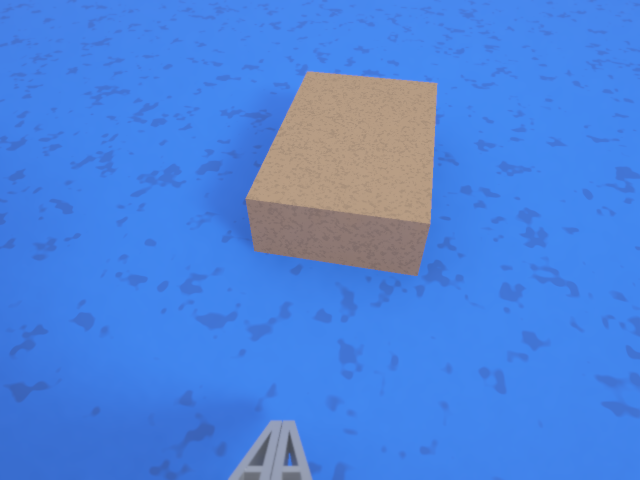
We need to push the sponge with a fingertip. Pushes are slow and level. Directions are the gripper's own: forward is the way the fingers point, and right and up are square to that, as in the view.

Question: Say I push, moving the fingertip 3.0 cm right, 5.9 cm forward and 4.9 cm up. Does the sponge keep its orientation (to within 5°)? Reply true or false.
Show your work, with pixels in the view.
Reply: The push goes from (282, 428) to (374, 218).
In the view, it goes mostly up.
The center of mass is at (354, 159). Projected to the push's height, it's at (354, 164).
The push's line passes right of the center of mass.
Pushing up, right of the center of mass, turns it counterclockwise.
Answer: false
